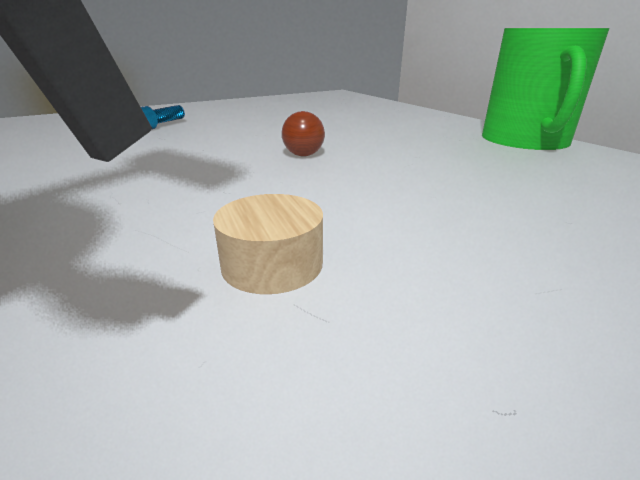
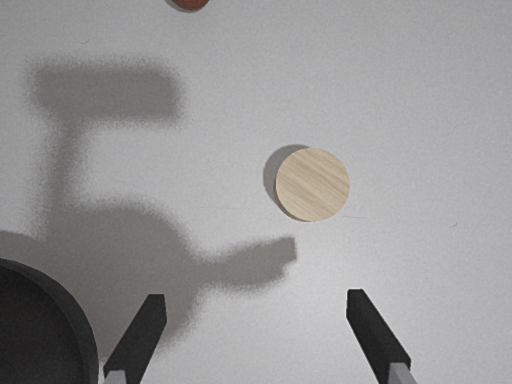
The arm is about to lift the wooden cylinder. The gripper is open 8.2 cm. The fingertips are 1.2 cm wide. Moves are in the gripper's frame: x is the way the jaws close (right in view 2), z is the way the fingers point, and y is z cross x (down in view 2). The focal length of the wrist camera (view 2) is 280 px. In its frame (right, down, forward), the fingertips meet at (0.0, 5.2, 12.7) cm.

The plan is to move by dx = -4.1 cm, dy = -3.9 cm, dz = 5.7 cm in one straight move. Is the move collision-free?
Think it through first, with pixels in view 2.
Path of the gripper's tip: (256, 305) to (188, 194)
Height above the table: 7.3 cm to 3.2 cm
Nothing is in the way.
Answer: Yes
